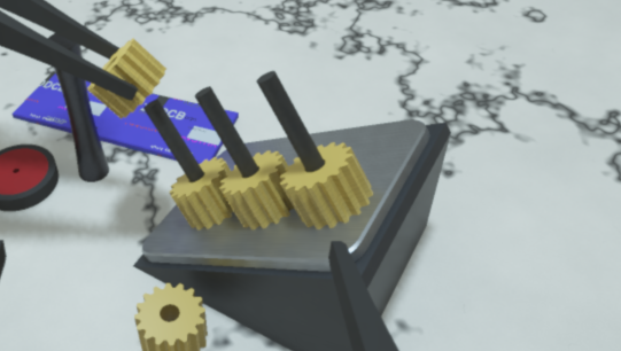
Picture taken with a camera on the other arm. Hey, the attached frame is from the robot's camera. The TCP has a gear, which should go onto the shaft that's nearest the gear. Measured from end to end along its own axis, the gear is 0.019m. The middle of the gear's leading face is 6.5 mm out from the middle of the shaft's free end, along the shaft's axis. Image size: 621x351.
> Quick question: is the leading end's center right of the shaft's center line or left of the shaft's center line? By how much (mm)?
0 mm
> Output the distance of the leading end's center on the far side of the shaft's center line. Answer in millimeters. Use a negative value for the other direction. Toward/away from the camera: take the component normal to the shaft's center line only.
-1
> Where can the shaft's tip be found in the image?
[150, 104]
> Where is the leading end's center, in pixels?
[143, 93]
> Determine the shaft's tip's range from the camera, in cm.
28.3 cm
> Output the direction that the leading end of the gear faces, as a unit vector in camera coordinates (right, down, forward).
[0.72, 0.64, 0.26]
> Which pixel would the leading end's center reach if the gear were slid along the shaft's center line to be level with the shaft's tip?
[150, 105]
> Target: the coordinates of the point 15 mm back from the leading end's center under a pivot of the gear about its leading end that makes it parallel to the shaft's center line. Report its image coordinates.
[124, 64]
